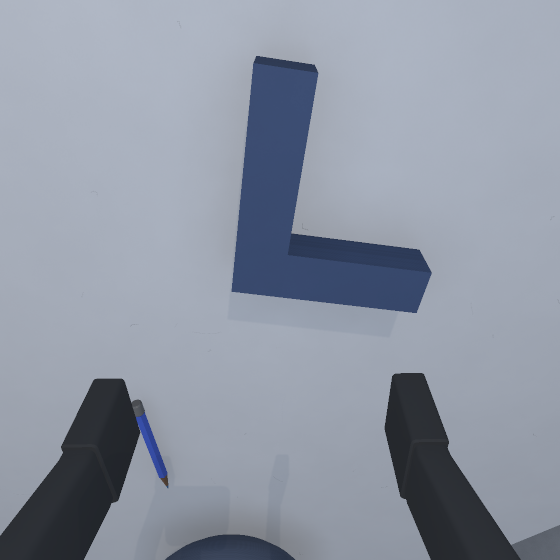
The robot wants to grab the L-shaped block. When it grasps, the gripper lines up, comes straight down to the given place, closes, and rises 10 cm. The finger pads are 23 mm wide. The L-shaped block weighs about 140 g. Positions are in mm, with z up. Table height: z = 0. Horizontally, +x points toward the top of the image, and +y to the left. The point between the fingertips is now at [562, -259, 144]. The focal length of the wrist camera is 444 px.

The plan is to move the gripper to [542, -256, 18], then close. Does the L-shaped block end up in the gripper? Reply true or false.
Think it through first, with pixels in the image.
Open fingertips: [195, 260] and [334, 257]
Their height above the table: 18 mm
Way in: a finger hits the L-shaped block at [336, 283].
Answer: false
